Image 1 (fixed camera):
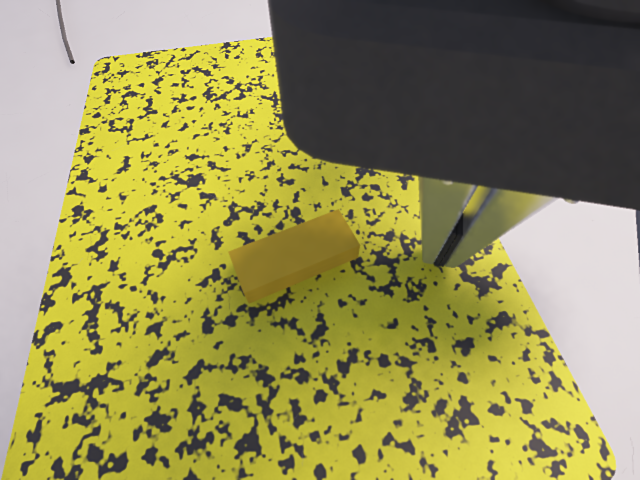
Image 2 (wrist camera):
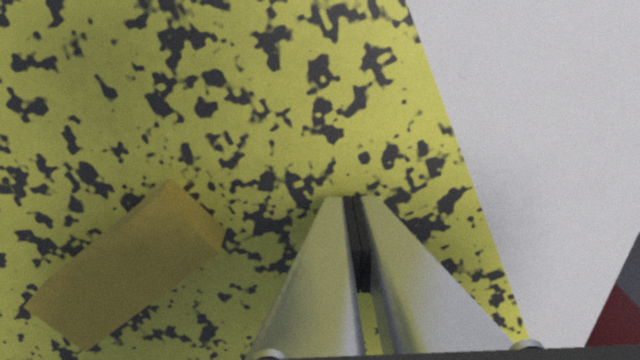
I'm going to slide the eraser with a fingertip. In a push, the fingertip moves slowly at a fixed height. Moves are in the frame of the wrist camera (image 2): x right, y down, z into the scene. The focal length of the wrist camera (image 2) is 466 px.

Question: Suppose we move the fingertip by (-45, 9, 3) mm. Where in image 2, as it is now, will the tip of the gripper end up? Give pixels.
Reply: (200, 242)

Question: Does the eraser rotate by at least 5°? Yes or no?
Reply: No

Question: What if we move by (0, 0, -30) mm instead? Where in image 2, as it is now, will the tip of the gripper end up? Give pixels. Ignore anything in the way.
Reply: (359, 223)
